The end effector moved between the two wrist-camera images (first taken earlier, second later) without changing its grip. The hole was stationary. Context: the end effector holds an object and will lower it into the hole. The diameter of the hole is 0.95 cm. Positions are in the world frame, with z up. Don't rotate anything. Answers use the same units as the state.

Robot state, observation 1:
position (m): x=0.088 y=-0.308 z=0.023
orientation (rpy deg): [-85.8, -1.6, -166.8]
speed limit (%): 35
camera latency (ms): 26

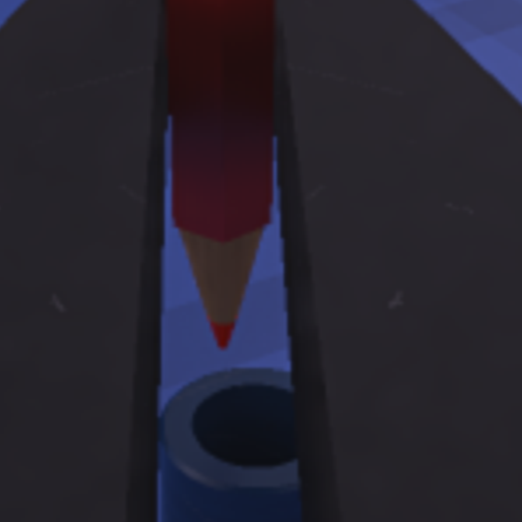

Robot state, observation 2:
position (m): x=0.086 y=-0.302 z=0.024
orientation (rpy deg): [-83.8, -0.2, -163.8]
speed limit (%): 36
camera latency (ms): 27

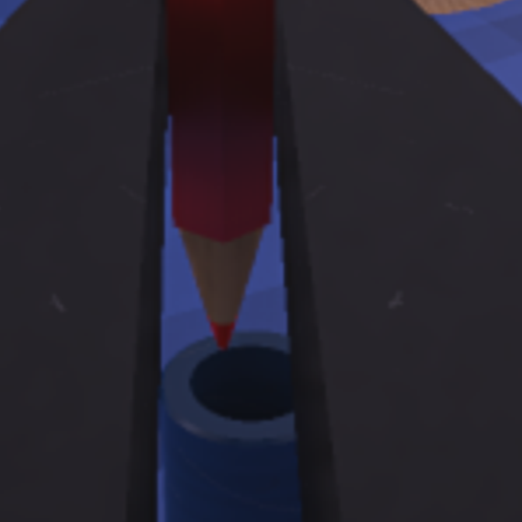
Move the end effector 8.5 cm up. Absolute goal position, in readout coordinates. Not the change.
x=0.086 y=-0.302 z=0.109
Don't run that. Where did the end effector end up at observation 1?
x=0.088 y=-0.308 z=0.023
